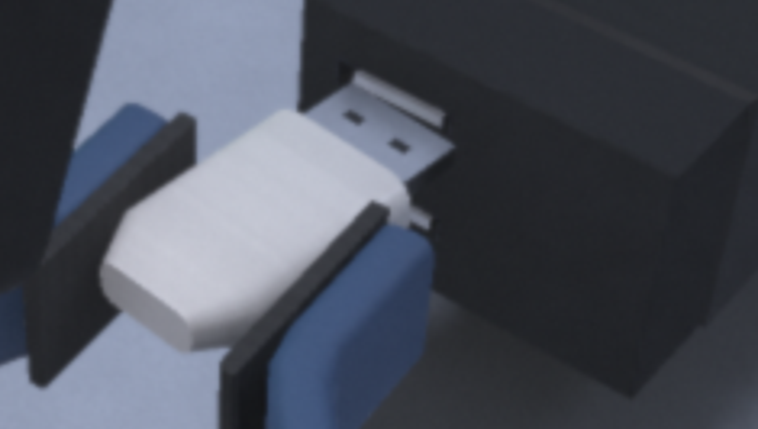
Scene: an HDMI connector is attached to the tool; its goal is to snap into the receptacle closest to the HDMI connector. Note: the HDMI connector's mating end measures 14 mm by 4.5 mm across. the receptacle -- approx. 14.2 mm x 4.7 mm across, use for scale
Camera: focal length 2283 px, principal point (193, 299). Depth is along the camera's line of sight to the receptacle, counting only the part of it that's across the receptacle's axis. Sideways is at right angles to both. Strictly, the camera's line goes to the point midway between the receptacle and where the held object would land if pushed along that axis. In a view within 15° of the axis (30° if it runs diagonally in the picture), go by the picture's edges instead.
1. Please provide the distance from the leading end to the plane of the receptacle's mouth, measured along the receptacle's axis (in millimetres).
4

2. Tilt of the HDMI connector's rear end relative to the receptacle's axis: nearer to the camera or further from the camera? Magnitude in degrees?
3° further

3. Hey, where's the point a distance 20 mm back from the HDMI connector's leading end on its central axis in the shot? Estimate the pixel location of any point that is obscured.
(269, 222)

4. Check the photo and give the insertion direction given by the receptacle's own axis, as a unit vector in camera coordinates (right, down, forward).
[0.63, -0.55, 0.55]

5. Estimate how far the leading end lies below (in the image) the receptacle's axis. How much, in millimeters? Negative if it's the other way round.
3

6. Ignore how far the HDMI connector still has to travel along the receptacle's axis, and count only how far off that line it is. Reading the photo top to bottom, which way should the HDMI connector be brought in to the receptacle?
Toward the top

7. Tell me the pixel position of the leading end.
(402, 129)

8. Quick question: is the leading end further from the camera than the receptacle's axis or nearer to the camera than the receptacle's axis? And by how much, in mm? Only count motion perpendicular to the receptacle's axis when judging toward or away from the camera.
3 mm nearer

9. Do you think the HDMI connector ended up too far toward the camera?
Yes

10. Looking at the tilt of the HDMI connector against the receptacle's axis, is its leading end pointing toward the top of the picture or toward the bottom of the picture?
Down

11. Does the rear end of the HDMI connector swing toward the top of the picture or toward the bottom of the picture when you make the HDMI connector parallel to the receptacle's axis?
Down

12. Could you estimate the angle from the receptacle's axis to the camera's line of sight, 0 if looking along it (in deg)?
50

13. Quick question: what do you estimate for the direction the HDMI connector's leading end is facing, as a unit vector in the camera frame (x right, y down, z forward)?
[0.71, -0.50, 0.50]

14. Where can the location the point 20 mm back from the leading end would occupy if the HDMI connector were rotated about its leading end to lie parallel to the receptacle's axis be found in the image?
(284, 232)
